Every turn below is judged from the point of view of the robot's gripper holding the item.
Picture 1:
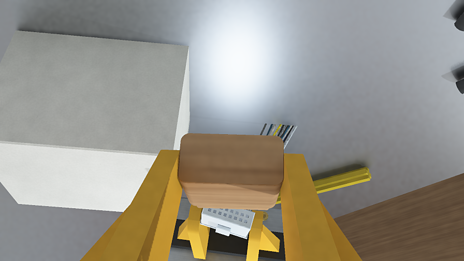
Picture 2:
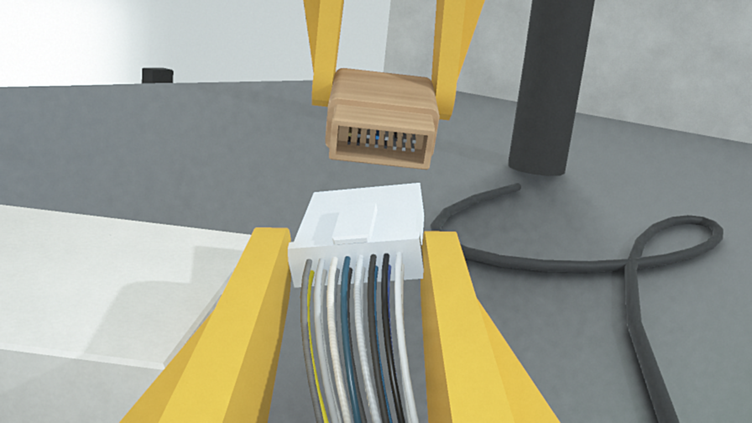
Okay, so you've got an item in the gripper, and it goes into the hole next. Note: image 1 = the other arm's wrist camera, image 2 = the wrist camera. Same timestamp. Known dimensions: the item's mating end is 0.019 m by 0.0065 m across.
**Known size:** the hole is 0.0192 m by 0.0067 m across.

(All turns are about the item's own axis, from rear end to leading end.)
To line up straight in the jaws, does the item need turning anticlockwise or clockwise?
clockwise
